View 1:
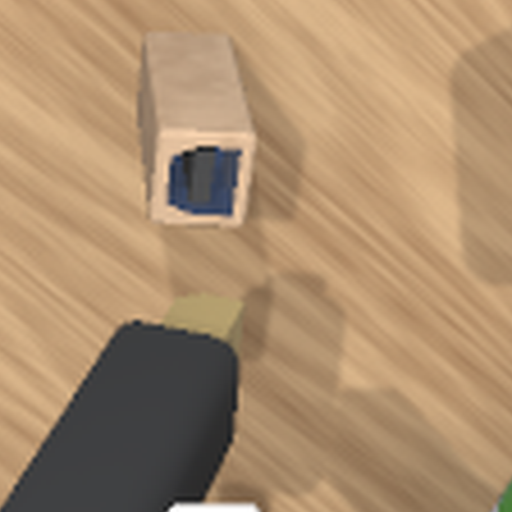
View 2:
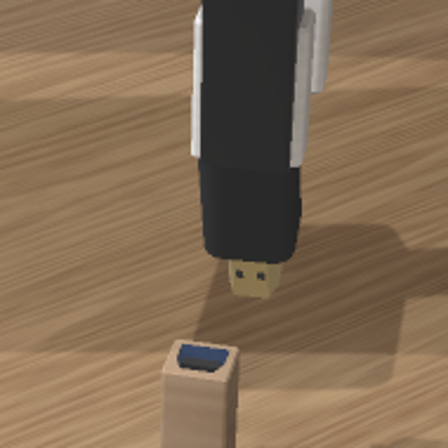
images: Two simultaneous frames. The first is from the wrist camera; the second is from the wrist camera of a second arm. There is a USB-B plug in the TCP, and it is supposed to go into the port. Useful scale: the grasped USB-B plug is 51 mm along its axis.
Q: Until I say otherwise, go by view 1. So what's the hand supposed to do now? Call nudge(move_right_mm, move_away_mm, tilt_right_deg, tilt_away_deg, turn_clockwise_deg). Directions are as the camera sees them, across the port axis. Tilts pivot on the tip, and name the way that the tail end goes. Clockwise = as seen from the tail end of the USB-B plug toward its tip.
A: nudge(2.1, -8.1, 21, 6, 3)
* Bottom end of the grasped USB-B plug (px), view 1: (208,326)
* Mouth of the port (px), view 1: (202,181)
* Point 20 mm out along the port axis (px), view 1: (220,275)
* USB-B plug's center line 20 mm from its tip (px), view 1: (149,431)
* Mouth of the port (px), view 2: (201,358)
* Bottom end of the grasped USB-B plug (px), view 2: (254,279)
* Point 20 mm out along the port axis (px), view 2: (204,253)
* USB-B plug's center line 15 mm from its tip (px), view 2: (252,218)
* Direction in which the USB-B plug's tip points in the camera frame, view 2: [0.07, 0.51, 0.86]
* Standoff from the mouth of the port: 16.3 mm
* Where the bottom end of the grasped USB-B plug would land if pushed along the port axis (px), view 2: (250,365)
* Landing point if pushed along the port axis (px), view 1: (195,248)
